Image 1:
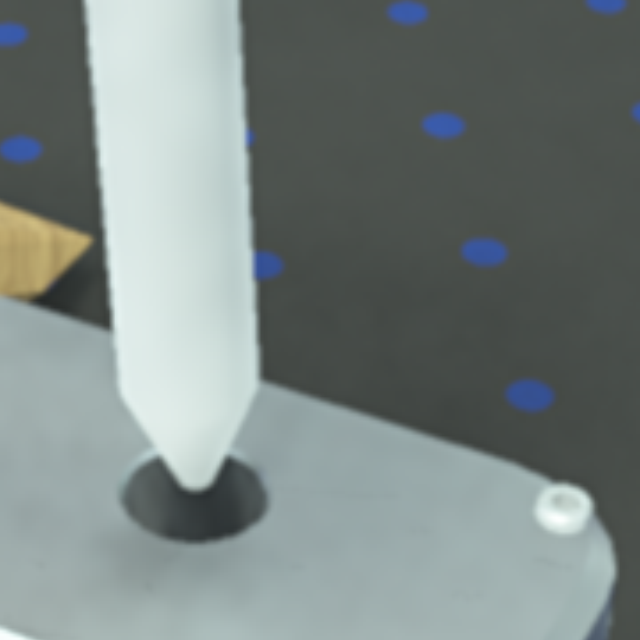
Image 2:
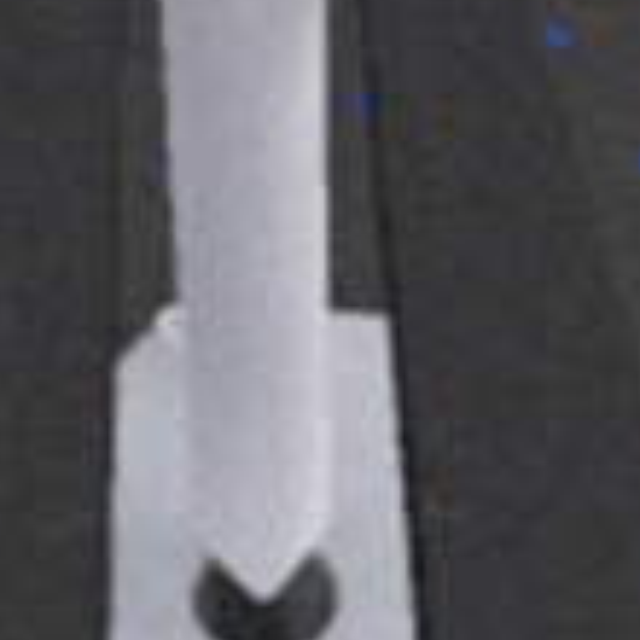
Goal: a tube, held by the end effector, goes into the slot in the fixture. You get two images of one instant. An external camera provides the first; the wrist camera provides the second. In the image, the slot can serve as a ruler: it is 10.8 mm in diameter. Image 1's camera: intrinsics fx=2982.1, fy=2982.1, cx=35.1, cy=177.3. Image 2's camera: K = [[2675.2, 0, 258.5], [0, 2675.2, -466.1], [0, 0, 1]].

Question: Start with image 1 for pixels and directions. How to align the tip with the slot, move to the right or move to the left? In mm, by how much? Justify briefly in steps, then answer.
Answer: Tip at [196, 478], slot at [195, 491]
Gap along the axis ≈ 1.1 mm
Pushed straight in, it lands at [195, 489]
Its miss has a component of 0.8 px to the right
Scale that way ≈ 13.28 px/mm
Offset = 0.8 / 13.28 = 0.1 mm
So: 0.1 mm left
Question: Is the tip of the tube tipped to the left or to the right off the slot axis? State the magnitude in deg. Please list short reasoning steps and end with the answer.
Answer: Tip at [196, 478]
30 mm back along its center line: [172, 146]
If it were straight, that would be at [200, 151]
The difference has a component of 28.3 px to the left
At about 14.4 px/mm, that's 28.3 / 14.4 = 2.0 mm
Its rear end leans asin(2.0 / 30) = 4° that way, so its tip points to the right
So: 4 degrees right
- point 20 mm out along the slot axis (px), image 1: [197, 280]
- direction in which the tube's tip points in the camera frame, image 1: [0.09, 0.83, 0.56]
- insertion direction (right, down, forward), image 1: [0.02, 0.81, 0.58]
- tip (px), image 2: [262, 583]
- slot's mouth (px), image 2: [265, 593]
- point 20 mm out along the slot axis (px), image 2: [259, 410]
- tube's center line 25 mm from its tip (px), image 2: [255, 369]
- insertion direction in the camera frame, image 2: [0.02, 0.87, 0.50]
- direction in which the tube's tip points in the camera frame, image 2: [0.02, 0.83, 0.56]
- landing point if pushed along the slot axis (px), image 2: [263, 593]
